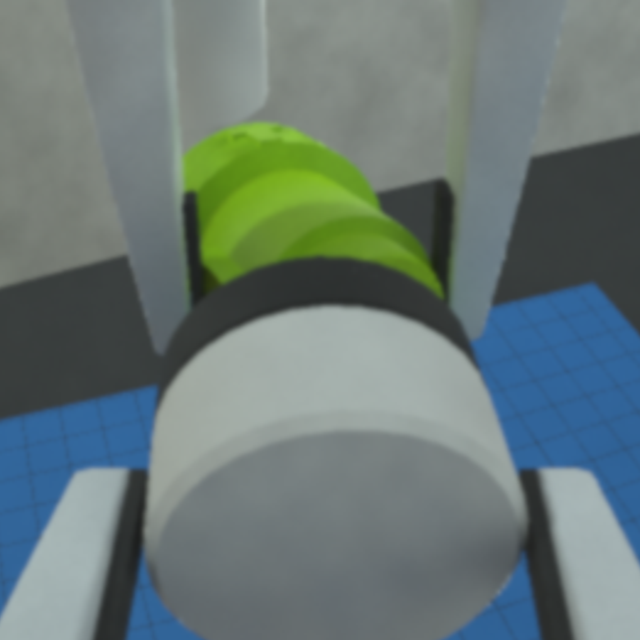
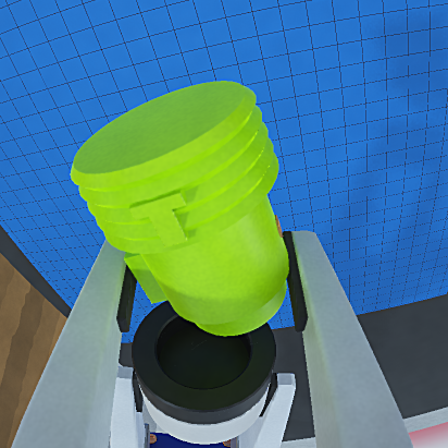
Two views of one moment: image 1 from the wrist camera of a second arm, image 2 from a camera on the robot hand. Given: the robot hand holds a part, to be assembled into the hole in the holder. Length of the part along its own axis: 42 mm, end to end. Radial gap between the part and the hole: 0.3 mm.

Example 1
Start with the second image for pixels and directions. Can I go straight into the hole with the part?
Not yet. Tilt the part's tail end 20.7 degrees right and 7.2 degrees to the near side, pivoting on its tip. Move the part 7.4 mm left and 3.6 mm to the near side. Then guide it straight in.
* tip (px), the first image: (372, 335)
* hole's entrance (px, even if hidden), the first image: (317, 391)
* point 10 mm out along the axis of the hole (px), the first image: (311, 335)
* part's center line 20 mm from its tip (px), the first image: (304, 274)
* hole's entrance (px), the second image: (203, 346)
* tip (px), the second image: (239, 298)
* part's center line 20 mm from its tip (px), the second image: (204, 225)
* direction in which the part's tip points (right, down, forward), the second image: [0.36, 0.85, 0.39]
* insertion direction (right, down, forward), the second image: [0.01, 0.84, 0.55]
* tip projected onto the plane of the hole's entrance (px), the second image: (236, 333)
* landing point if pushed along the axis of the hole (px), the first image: (388, 411)
